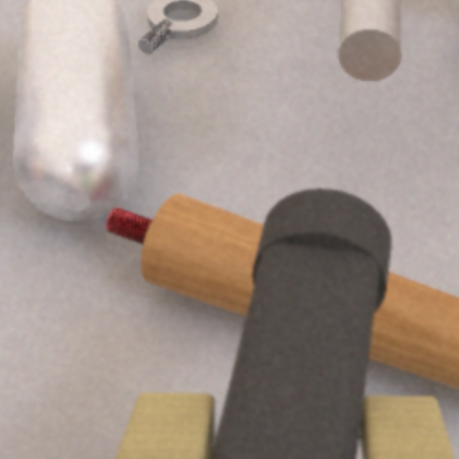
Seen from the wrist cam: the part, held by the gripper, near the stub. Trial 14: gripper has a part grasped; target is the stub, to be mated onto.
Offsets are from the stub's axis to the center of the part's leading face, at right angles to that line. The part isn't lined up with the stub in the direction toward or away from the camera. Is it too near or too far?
Too far

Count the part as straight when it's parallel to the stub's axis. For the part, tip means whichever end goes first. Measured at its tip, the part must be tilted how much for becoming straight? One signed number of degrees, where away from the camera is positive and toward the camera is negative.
-2.9°

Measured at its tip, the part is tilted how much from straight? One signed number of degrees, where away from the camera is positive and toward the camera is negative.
+2.9°

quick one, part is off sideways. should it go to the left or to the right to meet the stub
to the right

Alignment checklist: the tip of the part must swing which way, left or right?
left

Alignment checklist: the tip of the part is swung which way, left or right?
right
